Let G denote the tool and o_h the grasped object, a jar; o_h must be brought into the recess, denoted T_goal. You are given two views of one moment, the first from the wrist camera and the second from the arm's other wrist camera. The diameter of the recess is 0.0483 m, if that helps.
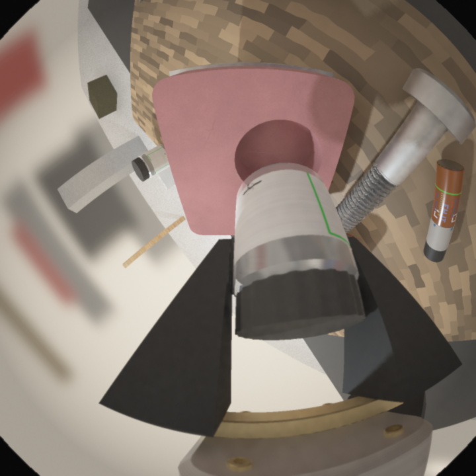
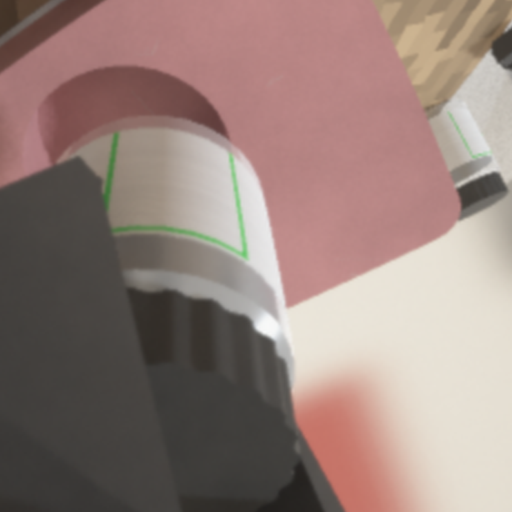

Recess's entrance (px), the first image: [279, 161]
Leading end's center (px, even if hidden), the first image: [282, 199]
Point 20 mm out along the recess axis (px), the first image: [285, 183]
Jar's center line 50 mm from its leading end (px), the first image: [298, 305]
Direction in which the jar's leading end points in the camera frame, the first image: [0.02, -0.80, 0.60]
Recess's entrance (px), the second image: [126, 163]
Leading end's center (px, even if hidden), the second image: [153, 209]
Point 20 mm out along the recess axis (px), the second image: [121, 212]
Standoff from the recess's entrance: 23 mm
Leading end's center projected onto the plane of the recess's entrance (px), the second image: [155, 152]
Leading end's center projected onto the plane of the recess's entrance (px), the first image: [276, 172]

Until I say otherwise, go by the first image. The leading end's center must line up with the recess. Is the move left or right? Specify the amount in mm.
Right, 3 mm

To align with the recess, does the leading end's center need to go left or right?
Right

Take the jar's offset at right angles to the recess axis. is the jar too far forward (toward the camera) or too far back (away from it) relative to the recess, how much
too far back, 6 mm

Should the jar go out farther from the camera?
No
